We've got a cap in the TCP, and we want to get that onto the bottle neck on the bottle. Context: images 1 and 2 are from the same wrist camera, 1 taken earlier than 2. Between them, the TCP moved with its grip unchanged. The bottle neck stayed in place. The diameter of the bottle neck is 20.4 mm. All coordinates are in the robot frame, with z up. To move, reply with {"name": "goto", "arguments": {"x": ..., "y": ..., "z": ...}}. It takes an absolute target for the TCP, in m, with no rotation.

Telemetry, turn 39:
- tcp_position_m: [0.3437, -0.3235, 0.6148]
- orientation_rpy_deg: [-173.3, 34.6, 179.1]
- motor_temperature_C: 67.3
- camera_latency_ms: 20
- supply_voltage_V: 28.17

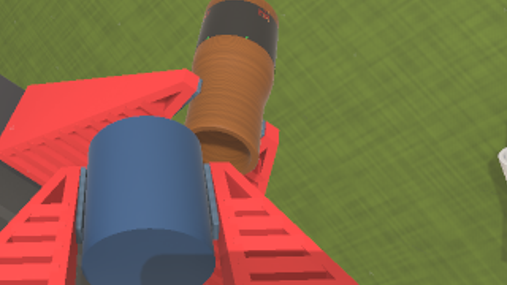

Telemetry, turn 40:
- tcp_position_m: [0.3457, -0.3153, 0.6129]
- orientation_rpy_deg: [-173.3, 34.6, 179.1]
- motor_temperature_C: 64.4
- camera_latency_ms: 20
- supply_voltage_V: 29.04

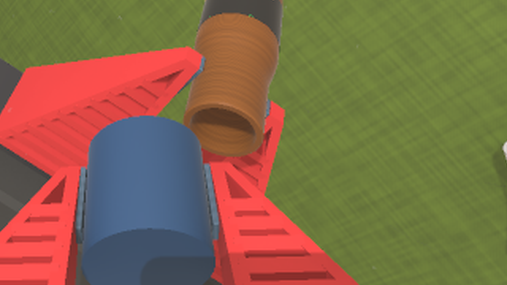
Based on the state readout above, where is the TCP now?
[0.3457, -0.3153, 0.6129]
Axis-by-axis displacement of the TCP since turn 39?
[0.0020, 0.0082, -0.0019]
